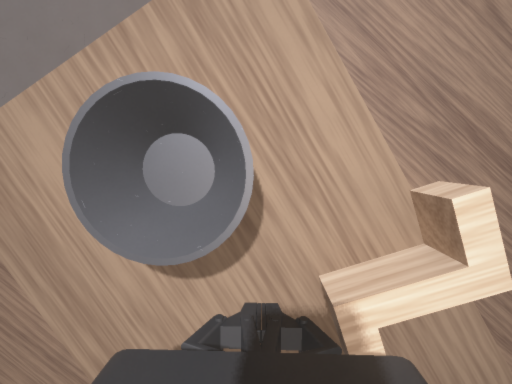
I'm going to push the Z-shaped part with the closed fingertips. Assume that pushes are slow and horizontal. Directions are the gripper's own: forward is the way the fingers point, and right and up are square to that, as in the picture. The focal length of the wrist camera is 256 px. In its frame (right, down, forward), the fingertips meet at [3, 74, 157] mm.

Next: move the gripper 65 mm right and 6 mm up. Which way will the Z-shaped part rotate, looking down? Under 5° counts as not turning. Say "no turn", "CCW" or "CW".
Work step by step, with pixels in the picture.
The push goes from [261, 312] to [369, 305].
In the picture, it goes mostly right.
The center of mass is at [403, 281]. Projected to the push's height, it's at [392, 272].
The push's line passes below the center of mass.
Pushing right, below the center of mass, turns it counterclockwise.
Answer: CCW
